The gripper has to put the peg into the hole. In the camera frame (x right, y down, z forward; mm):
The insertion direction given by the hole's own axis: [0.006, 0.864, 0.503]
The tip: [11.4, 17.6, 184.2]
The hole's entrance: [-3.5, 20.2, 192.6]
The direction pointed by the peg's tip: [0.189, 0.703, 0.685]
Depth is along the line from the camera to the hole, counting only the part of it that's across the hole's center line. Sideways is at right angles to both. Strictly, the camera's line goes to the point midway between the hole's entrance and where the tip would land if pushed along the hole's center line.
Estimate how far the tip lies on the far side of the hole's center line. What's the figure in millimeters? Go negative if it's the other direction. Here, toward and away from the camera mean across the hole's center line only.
-6

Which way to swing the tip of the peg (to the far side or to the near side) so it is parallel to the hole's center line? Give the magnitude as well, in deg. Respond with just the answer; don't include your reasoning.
Near side, 14°

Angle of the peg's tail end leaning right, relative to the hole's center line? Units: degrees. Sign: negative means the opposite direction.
-10

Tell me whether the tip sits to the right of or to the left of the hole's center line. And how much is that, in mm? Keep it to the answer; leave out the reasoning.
Right, 15 mm
